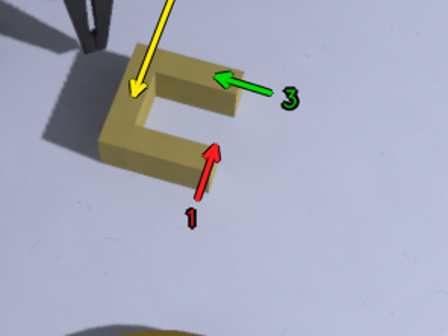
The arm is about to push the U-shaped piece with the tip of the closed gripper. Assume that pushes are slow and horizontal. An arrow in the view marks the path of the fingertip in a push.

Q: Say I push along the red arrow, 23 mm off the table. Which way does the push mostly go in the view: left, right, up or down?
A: up

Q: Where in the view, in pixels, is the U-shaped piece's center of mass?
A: [163, 115]

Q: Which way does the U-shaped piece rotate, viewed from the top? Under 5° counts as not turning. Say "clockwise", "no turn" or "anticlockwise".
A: anticlockwise
